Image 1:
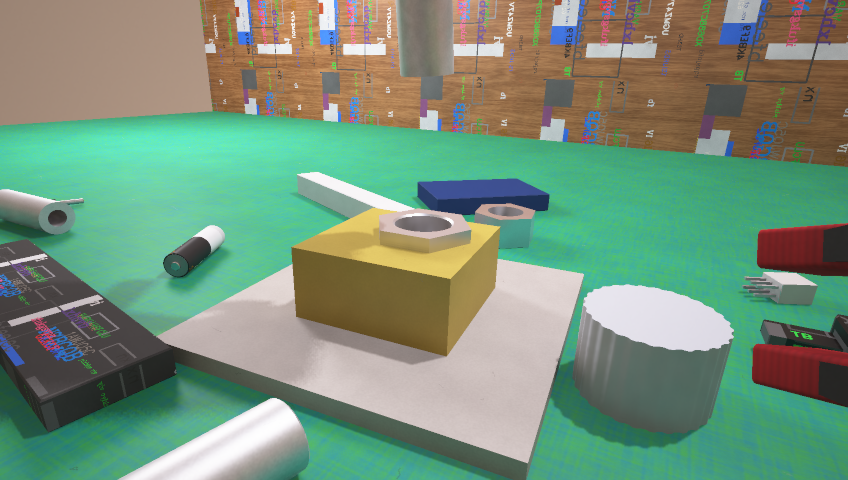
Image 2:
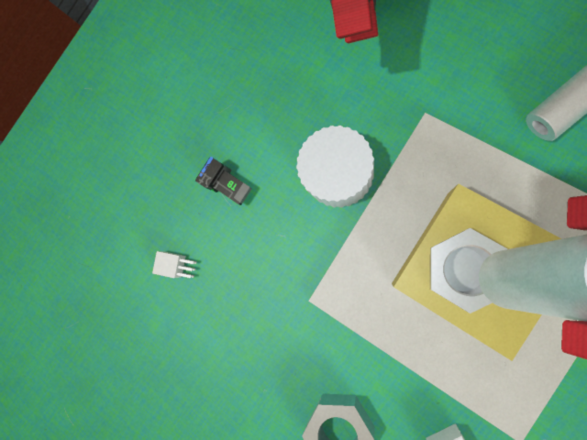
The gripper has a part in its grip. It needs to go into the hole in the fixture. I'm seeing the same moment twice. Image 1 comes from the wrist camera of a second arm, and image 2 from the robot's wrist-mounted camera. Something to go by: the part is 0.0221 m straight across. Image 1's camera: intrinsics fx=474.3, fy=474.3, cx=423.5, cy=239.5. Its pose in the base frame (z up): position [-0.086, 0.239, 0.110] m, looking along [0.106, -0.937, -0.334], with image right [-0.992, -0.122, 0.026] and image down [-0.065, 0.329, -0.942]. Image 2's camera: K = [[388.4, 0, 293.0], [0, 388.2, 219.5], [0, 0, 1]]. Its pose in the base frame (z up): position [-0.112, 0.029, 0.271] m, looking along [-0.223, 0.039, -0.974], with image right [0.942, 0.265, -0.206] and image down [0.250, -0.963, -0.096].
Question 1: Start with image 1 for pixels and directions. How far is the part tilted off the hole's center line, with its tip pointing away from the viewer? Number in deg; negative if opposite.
4
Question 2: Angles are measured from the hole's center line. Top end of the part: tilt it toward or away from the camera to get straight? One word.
away
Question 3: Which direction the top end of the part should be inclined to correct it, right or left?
It should be inclined to the right.
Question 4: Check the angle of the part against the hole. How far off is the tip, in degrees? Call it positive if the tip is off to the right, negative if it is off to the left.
+4°
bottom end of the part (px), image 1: (427, 74)
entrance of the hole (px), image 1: (423, 222)
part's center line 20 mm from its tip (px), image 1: (424, 20)
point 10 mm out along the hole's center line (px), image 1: (423, 200)
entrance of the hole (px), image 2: (470, 270)
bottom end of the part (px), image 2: (509, 279)
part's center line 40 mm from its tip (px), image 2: (570, 278)
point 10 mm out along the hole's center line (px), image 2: (474, 270)
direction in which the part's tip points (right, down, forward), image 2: [0.12, 0.15, 0.98]
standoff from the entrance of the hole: 62.9 mm
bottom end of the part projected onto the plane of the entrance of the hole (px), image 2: (469, 273)
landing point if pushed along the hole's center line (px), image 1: (423, 221)
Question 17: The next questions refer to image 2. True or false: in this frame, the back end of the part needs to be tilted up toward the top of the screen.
False
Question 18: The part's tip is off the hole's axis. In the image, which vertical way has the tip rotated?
Down
